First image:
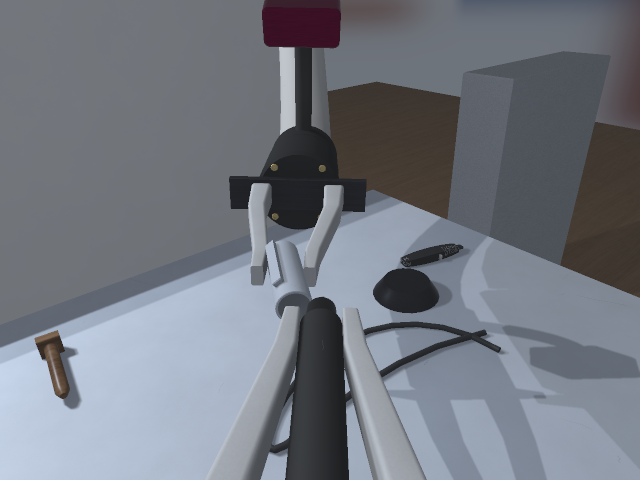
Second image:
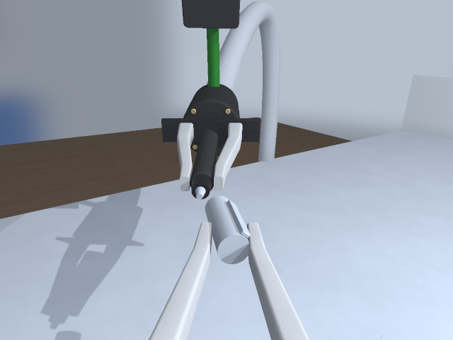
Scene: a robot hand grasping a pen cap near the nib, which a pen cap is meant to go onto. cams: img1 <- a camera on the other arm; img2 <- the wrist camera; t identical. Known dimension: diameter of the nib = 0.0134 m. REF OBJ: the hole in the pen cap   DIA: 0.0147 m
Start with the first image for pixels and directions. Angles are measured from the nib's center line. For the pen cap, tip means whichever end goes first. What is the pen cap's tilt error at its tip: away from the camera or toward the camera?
The tip is off by 3° away from the camera.
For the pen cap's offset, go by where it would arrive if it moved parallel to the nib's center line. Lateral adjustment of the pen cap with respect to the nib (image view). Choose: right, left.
Right
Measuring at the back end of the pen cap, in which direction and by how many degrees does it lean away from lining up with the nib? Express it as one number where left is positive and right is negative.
+12°
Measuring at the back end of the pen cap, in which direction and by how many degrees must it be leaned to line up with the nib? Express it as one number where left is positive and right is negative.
-12°
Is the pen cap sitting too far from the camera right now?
Yes
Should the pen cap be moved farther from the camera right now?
No
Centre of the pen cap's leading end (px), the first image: (294, 307)
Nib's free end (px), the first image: (321, 299)
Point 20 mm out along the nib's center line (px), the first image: (322, 277)
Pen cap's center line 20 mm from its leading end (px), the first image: (288, 283)
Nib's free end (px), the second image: (199, 196)
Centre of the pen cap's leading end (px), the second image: (218, 207)
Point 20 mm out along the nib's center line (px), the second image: (196, 213)
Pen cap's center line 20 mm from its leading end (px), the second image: (223, 223)
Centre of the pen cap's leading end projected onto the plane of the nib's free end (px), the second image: (218, 205)
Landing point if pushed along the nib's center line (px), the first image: (294, 311)
